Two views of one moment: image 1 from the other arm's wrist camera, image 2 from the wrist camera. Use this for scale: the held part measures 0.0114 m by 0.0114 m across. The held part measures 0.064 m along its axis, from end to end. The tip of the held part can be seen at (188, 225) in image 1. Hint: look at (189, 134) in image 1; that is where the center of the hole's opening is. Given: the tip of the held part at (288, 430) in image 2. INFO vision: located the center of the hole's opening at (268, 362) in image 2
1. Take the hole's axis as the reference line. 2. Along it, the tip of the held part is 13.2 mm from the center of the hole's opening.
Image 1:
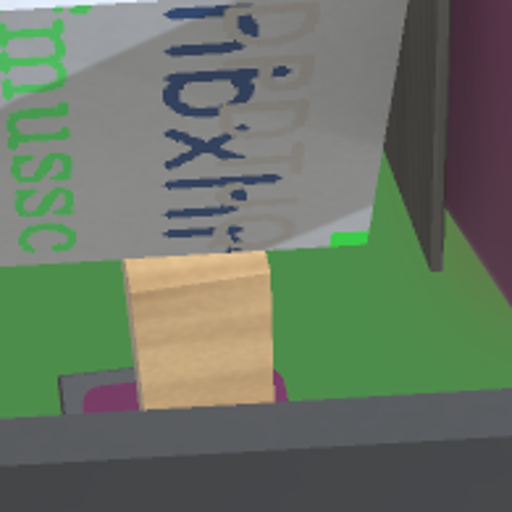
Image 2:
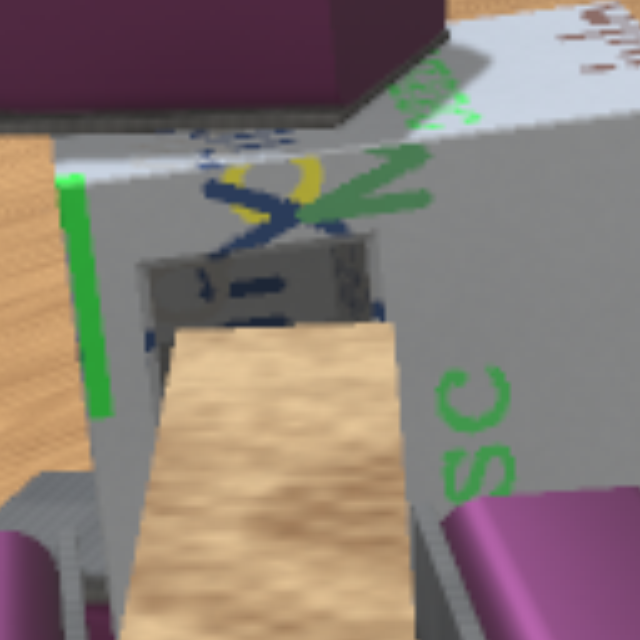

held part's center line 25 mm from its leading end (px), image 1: (201, 392)
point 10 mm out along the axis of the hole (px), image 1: (187, 204)
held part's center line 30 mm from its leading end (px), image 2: (280, 607)
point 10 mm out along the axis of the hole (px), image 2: (283, 414)
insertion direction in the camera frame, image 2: [-0.02, -0.38, 0.92]
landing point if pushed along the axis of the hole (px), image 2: (268, 359)
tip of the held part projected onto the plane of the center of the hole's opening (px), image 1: (191, 134)
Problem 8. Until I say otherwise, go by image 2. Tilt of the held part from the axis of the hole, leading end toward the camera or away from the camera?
away
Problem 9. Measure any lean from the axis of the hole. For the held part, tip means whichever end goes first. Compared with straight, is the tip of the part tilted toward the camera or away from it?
The tip is tilted 4° away from the camera.
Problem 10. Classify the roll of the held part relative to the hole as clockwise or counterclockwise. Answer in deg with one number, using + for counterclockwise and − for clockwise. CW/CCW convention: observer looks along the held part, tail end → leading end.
-4
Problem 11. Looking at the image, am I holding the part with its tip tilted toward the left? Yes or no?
No
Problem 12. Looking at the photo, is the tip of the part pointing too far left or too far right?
It's pointing too far right.
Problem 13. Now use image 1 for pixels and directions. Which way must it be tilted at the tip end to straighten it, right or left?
right
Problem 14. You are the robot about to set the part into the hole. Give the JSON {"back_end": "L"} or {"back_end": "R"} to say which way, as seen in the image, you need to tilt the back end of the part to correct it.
{"back_end": "L"}
